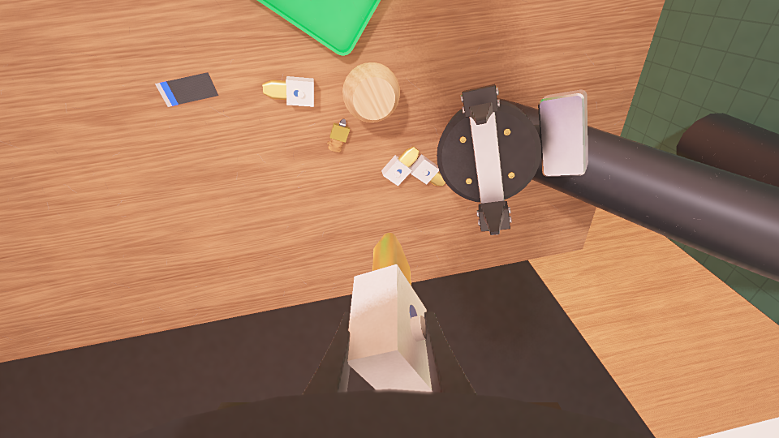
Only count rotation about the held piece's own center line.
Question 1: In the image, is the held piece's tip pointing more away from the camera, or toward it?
Away
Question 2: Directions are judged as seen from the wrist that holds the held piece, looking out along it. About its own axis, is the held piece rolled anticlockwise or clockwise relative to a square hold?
Anticlockwise
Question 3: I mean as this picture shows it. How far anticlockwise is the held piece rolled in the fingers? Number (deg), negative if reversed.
24
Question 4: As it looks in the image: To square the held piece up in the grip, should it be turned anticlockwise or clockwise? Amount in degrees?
Clockwise, 24°
